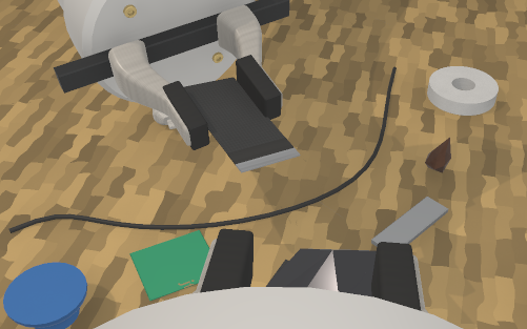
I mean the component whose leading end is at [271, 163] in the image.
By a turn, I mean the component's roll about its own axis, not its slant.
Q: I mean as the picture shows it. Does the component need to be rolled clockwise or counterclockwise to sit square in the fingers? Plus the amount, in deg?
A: 13° counterclockwise
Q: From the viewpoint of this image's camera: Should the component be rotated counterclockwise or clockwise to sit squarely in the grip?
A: counterclockwise
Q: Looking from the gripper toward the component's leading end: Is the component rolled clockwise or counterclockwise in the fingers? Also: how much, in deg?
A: 13° counterclockwise
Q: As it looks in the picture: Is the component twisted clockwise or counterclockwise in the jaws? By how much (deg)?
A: 13° clockwise
